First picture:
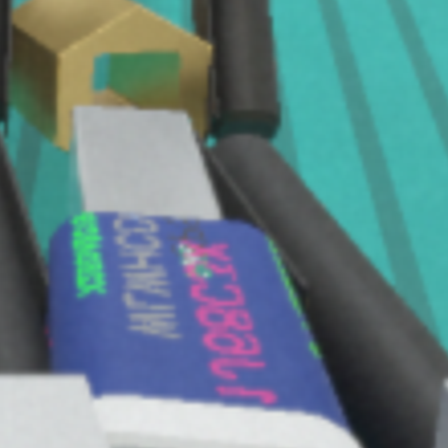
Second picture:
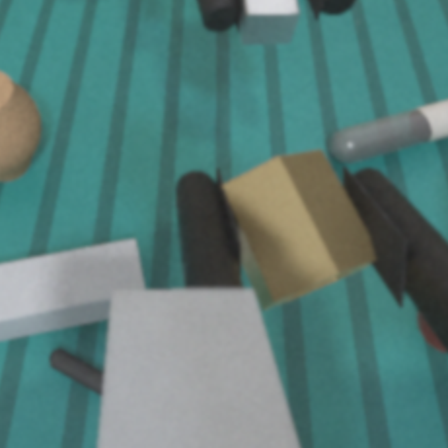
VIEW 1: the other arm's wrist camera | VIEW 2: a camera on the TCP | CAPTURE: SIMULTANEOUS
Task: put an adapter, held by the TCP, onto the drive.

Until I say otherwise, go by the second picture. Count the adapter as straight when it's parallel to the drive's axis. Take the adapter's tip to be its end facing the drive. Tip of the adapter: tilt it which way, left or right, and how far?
18° to the right
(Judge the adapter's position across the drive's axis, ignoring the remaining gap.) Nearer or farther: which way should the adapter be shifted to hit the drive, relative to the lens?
Nearer
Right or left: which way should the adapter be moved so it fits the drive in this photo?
right
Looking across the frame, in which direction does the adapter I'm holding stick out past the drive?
To the left.
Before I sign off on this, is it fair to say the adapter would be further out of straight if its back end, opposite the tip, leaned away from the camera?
Yes
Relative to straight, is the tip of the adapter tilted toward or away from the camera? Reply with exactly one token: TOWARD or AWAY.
TOWARD
